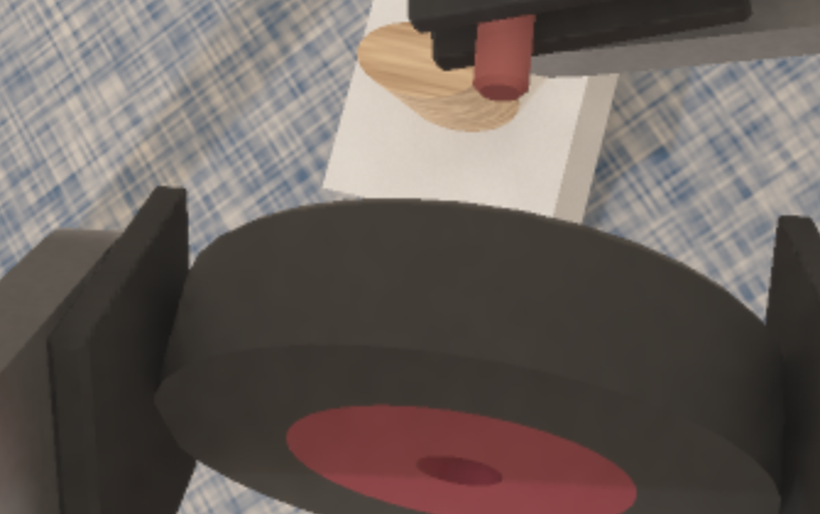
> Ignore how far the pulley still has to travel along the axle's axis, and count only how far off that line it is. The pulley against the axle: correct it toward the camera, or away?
toward the camera
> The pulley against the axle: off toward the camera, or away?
away
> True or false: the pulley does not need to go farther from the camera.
True
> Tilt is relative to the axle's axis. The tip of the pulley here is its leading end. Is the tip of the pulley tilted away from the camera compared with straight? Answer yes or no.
yes
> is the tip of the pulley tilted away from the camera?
yes
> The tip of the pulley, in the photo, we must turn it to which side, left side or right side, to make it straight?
left
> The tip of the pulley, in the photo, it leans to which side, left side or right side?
right
